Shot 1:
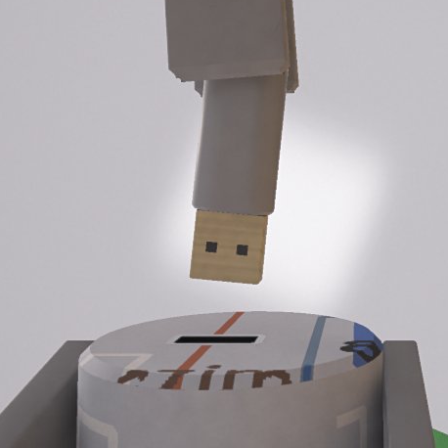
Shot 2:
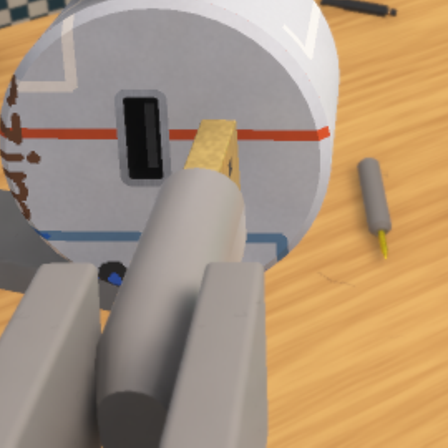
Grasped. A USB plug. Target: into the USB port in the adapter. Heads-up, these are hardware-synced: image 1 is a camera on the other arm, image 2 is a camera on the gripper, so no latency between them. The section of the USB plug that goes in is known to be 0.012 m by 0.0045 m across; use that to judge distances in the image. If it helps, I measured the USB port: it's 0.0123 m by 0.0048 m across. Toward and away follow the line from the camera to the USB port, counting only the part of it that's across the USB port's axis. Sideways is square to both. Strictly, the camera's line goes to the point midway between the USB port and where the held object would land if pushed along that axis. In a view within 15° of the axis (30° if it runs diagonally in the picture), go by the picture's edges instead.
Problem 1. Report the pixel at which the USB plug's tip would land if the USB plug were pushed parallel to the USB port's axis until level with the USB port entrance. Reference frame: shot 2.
(229, 131)
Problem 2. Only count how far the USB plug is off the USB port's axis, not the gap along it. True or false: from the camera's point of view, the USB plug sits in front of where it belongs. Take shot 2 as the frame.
True
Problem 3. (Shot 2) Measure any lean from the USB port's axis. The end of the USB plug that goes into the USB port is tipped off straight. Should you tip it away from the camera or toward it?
away
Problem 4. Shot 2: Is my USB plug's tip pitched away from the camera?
No.
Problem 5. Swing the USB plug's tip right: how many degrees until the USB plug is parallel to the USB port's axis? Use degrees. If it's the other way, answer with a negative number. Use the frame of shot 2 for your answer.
0
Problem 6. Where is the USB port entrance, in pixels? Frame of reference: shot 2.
(143, 138)
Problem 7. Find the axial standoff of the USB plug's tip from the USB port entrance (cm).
0.8 cm
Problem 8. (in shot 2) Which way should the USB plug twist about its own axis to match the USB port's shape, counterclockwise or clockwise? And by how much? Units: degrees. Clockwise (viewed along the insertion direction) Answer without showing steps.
0°
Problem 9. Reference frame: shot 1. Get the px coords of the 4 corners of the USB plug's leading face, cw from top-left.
(188, 278), (195, 274), (262, 280), (258, 285)
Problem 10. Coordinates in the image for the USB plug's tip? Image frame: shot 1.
(226, 279)
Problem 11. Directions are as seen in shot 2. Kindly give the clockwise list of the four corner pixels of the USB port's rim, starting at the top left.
(122, 97), (158, 97), (163, 179), (129, 178)
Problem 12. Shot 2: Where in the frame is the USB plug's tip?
(221, 158)
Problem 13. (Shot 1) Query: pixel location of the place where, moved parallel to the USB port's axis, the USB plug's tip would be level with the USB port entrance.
(225, 324)
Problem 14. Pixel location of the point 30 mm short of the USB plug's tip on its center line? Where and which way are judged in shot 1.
(243, 108)
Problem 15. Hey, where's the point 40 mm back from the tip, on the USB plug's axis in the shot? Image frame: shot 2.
(144, 398)
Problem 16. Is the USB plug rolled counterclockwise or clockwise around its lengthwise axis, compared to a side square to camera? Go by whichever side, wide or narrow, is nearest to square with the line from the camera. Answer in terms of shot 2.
Counterclockwise
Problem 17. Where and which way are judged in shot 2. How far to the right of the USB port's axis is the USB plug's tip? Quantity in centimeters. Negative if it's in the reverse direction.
1.1
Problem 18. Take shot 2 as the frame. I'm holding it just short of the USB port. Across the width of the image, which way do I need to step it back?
To the left.
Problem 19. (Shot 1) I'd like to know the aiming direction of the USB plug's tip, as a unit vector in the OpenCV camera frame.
[-0.10, 1.00, -0.02]
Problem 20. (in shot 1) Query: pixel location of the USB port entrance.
(216, 339)
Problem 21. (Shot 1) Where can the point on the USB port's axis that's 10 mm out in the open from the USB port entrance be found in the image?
(217, 274)
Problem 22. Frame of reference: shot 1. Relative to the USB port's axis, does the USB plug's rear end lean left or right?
Right
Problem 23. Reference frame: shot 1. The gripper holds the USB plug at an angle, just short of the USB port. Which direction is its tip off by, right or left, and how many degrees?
Left, 5 degrees
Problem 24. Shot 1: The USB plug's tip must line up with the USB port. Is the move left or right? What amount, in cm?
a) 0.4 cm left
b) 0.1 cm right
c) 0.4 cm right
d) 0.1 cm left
d
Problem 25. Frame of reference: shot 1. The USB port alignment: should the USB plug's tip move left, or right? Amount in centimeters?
Left, 0.1 cm
